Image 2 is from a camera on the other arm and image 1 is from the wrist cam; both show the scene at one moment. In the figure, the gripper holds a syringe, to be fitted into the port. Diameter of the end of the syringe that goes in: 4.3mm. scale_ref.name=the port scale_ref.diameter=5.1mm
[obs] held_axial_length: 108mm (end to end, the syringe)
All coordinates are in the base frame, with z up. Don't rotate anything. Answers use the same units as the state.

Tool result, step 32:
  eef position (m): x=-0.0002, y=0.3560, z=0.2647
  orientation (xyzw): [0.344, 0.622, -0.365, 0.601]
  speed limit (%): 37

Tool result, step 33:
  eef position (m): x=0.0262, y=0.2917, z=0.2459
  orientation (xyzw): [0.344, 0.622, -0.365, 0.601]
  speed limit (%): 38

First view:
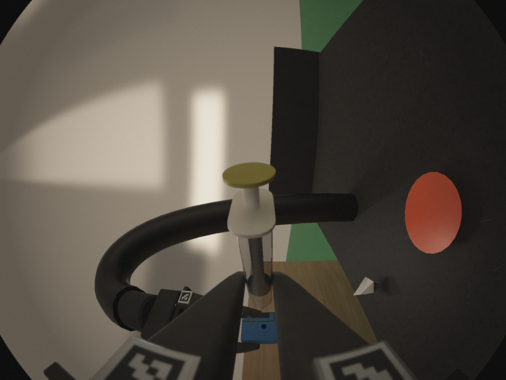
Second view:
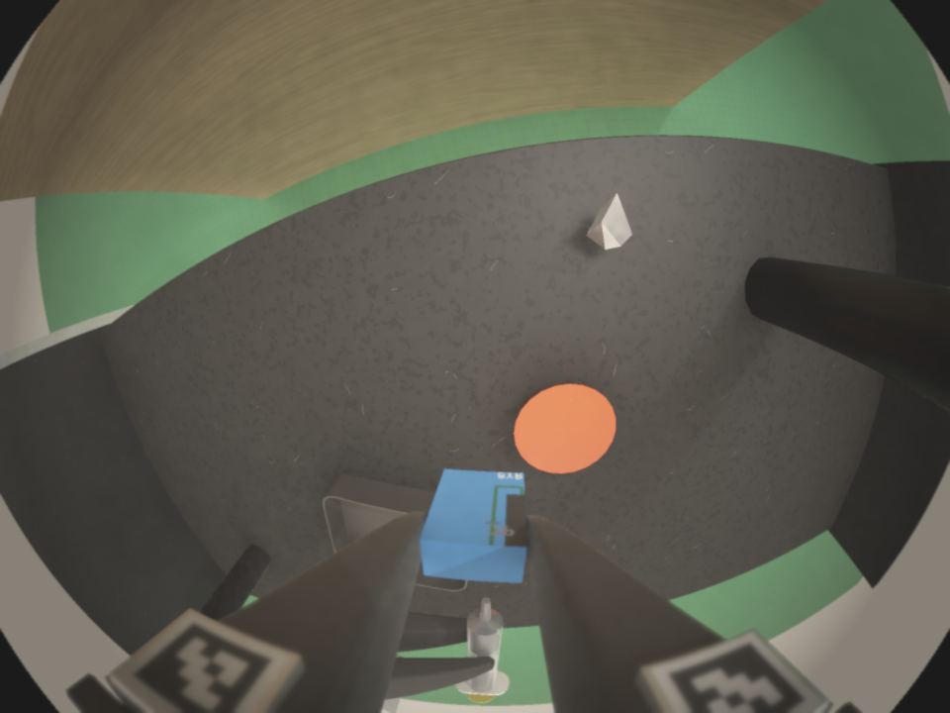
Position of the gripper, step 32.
x=-0.0002, y=0.3560, z=0.2647
